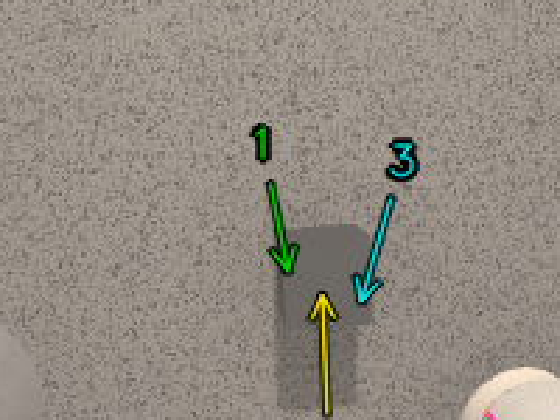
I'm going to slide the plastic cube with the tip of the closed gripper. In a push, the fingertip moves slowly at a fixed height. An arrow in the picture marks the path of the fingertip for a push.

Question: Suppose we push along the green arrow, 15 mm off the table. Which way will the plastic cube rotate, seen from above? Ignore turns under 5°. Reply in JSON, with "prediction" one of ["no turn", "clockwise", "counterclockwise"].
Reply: {"prediction": "counterclockwise"}
